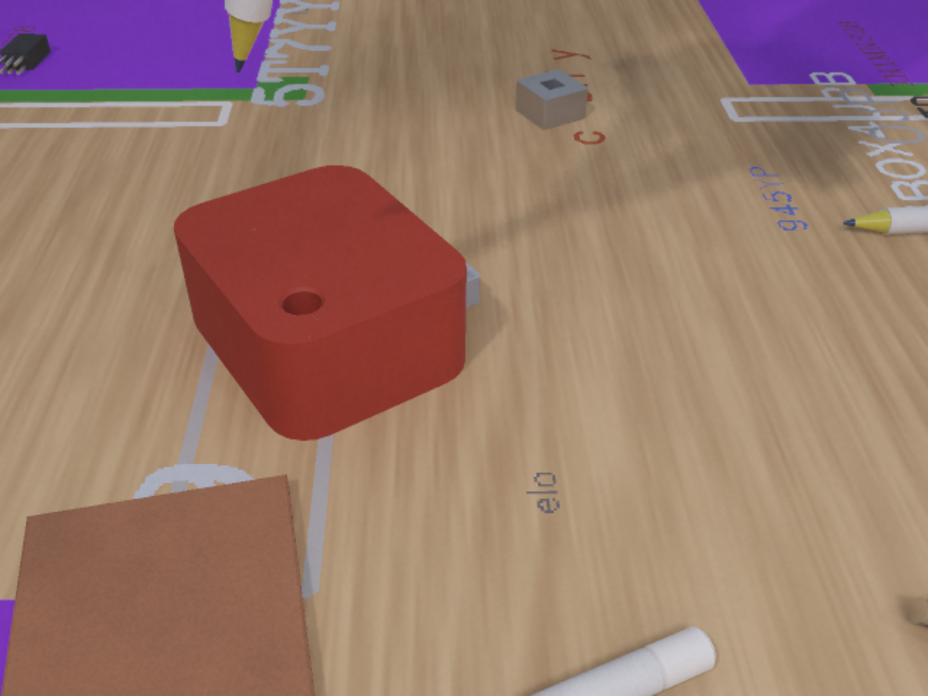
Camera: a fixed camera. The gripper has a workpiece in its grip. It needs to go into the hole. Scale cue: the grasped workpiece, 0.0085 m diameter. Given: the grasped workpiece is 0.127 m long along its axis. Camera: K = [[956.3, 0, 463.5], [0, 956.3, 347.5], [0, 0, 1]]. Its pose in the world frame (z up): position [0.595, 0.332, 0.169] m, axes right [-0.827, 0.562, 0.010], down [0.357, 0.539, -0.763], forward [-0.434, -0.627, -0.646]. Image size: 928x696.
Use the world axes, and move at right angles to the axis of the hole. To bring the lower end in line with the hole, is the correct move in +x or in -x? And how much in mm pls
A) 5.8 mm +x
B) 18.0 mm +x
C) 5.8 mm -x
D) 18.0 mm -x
C
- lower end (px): [238, 71]

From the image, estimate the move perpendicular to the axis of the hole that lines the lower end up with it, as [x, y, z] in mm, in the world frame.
[-5.8, 3.9, 0.0]

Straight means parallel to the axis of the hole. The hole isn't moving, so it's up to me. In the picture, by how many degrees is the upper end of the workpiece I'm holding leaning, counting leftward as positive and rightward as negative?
-14.9°
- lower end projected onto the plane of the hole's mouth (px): [272, 300]
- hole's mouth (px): [301, 300]

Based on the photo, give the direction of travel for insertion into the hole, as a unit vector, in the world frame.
[0.00, 0.00, -1.00]

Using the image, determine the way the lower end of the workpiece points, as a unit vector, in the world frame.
[0.18, -0.24, -0.95]
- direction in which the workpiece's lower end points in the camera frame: [-0.30, 0.66, 0.69]

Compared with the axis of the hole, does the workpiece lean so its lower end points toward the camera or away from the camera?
away
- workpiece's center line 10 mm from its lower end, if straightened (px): [230, 21]

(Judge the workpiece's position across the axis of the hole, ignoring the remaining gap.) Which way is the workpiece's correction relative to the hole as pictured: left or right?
Right
